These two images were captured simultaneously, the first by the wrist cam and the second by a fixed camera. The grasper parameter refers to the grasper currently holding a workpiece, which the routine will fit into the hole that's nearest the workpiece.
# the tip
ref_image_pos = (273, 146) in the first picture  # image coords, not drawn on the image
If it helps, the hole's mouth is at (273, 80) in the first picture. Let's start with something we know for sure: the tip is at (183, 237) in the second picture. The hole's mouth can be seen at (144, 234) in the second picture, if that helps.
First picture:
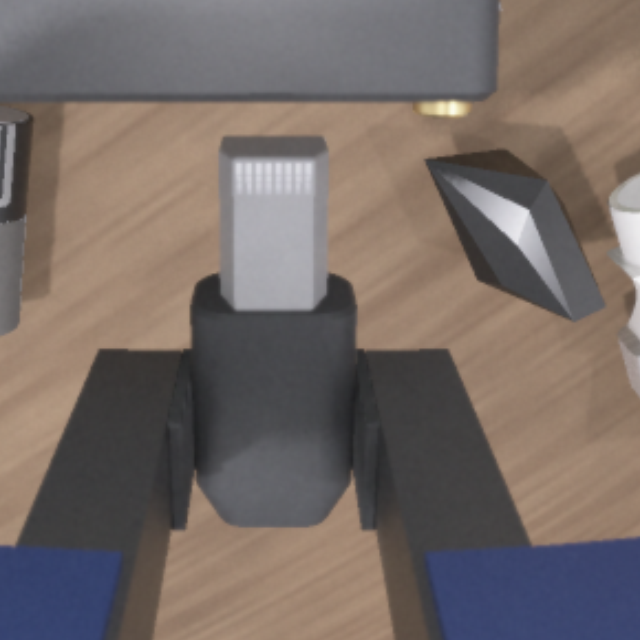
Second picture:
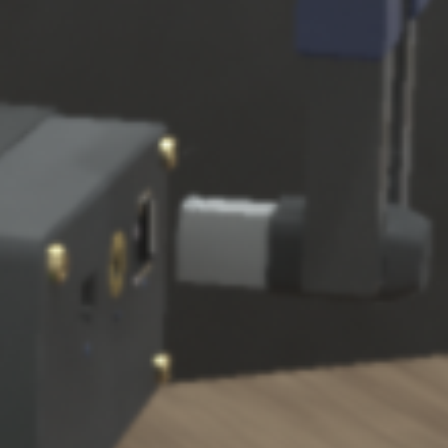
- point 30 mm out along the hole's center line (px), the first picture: (273, 327)
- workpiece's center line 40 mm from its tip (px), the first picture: (273, 455)
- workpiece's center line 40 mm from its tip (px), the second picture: (389, 253)
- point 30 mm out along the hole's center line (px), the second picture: (298, 246)
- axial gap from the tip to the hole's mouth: 7.7 mm
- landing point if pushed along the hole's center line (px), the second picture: (144, 235)
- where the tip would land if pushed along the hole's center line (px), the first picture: (273, 80)
